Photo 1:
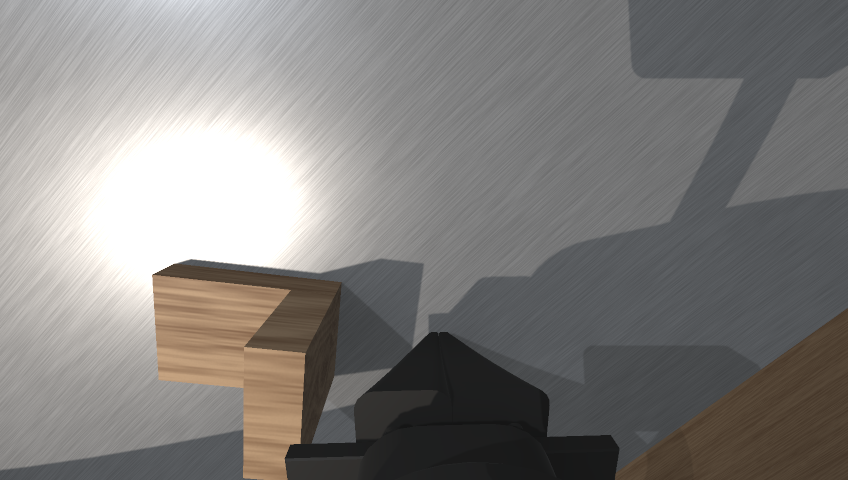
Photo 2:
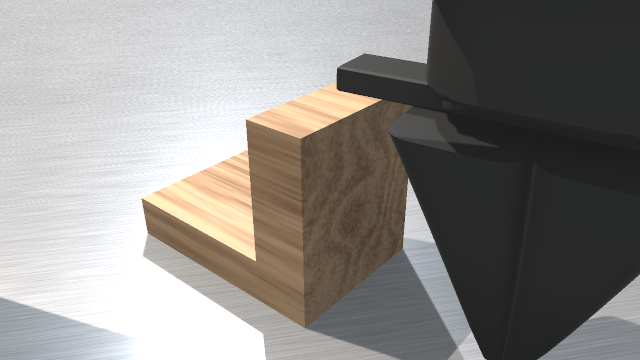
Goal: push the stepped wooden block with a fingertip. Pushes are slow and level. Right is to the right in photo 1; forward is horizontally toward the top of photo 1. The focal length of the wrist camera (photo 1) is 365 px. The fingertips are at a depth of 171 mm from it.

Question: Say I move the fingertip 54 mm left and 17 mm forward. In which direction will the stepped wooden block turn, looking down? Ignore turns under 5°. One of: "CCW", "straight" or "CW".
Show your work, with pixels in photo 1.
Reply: The push goes from (438, 346) to (320, 315).
In photo 1, it goes mostly left.
The center of mass is at (268, 348). Projected to the push's height, it's at (281, 329).
The push's line passes above the center of mass.
Pushing left, above the center of mass, turns it counterclockwise.
Answer: CCW
